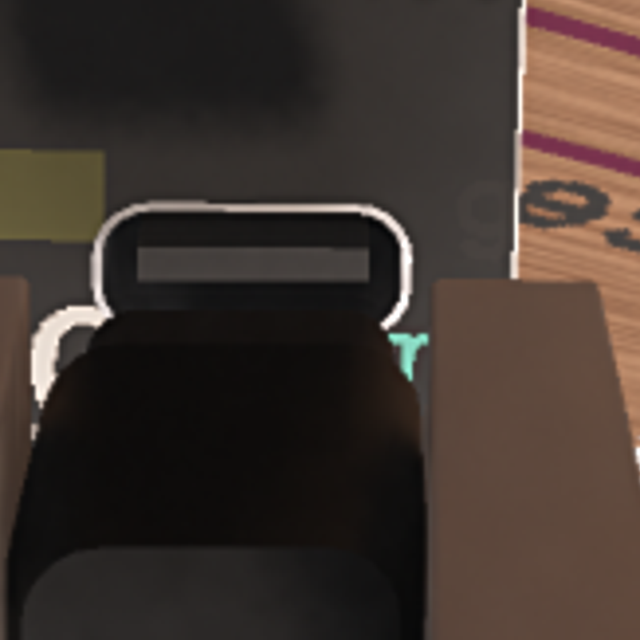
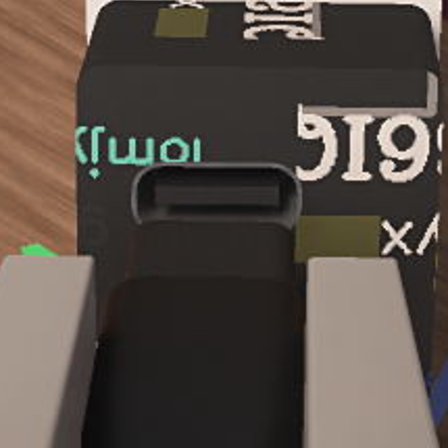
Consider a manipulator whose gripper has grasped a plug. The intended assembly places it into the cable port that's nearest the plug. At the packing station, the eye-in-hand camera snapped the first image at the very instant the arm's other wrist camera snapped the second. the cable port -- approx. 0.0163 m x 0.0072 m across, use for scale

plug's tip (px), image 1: (240, 370)
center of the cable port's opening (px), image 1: (252, 271)
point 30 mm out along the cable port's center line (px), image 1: (222, 577)
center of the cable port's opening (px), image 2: (217, 199)
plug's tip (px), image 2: (213, 247)
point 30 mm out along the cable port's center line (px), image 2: (201, 352)
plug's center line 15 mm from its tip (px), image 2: (203, 349)
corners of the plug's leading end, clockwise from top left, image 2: (130, 218), (296, 220), (294, 277), (131, 274)
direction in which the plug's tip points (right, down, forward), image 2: [-0.04, -0.40, 0.92]
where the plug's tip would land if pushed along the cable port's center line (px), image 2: (218, 198)
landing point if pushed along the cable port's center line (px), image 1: (250, 272)
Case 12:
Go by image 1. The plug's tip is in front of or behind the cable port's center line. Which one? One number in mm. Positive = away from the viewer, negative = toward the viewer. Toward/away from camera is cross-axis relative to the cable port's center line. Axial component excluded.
0
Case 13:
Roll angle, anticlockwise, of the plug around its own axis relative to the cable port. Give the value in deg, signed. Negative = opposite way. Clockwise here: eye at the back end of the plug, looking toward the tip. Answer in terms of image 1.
0
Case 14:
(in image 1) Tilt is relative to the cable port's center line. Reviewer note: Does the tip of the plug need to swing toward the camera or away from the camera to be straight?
The tip needs to swing 9° toward the camera.
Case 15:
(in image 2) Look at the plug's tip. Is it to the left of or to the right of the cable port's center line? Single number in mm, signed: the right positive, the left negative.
0
